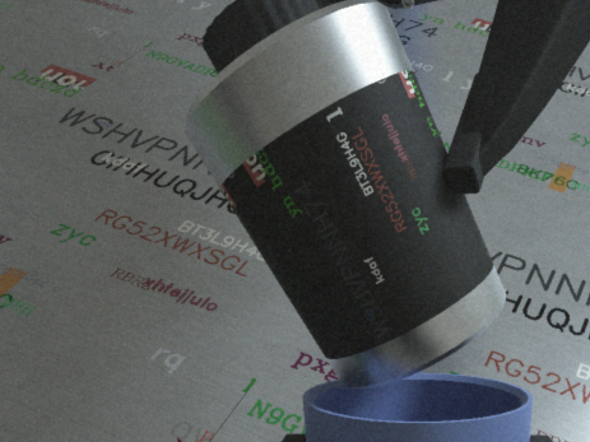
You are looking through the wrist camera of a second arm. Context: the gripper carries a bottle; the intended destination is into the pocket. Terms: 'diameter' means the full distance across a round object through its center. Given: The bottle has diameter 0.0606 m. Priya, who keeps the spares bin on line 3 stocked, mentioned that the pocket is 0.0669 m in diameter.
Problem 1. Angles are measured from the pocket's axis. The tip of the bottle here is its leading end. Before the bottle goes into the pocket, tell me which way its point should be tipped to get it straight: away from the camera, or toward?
Toward
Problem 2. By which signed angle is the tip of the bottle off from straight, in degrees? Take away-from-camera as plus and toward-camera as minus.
+10°
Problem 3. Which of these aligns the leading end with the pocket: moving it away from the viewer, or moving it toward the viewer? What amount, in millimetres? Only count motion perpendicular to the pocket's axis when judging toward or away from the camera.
Toward, 8 mm
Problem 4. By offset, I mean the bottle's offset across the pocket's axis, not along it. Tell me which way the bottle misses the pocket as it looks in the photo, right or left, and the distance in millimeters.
Right, 1 millimeter
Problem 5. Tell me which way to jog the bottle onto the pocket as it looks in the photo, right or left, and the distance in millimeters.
Left, 1 millimeter
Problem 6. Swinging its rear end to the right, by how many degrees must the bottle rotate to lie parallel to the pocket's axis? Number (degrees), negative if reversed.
27
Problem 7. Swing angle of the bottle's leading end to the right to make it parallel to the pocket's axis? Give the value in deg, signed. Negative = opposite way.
-27
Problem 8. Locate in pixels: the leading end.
(422, 340)
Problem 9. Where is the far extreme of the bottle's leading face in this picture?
(417, 321)
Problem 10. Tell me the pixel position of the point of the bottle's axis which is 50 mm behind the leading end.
(343, 188)
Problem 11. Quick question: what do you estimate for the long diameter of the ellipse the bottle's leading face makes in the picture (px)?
173 px
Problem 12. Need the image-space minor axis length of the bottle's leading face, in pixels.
46 px
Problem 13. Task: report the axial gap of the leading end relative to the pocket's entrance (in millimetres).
16 mm
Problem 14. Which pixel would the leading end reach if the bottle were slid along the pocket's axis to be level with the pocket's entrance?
(422, 387)
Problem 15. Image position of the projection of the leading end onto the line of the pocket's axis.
(418, 343)
